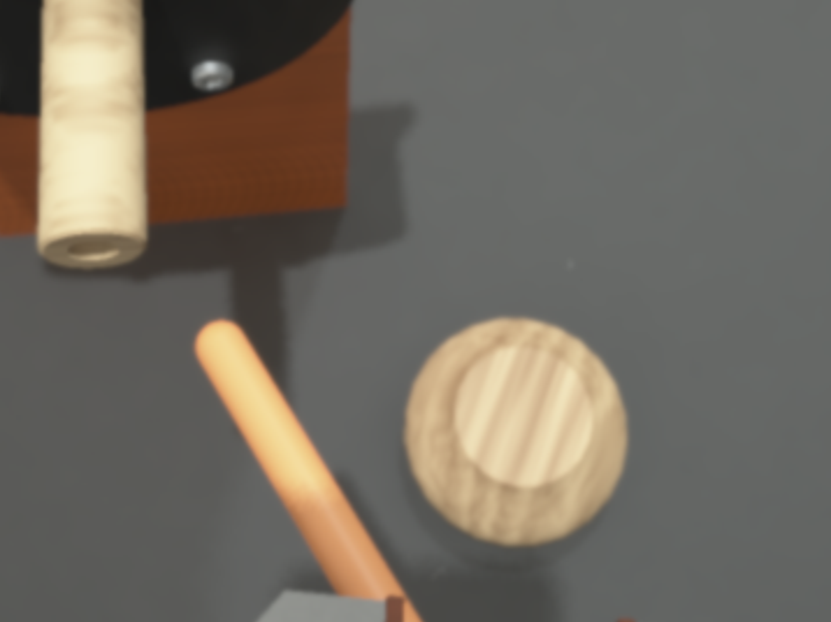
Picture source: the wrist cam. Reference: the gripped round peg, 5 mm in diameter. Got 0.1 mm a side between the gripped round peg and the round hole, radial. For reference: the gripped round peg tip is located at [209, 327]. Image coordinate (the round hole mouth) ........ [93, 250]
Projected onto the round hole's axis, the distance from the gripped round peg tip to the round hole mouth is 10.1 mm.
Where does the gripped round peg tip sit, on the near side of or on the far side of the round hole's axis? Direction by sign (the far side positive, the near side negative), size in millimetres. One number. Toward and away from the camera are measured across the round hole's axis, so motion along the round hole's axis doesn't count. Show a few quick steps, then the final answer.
Leading end at [209, 327], round hole at [93, 250]
Gap along the axis ≈ 10.1 mm
Pushed straight in, it lands at [205, 236]
Its miss has a component of 8.8 px to the near side
Scale that way ≈ 3.38 px/mm
Offset = 8.8 / 3.38 = 2.6 mm
=> -2.6
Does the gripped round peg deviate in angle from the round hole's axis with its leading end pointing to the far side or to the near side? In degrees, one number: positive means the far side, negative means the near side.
+12
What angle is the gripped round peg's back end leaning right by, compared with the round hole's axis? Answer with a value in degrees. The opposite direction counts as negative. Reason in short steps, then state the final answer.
Leading end at [209, 327]
20 mm back along its center line: [306, 488]
If it were straight, that would be at [218, 529]
The difference has a component of 87.8 px right
At about 10.54 px/mm, that's 87.8 / 10.54 = 8.3 mm
Its back end leans asin(8.3 / 20) = 25° that way, so its leading end points left
=> +25
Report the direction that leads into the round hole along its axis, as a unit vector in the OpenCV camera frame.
[-0.14, -0.88, 0.46]
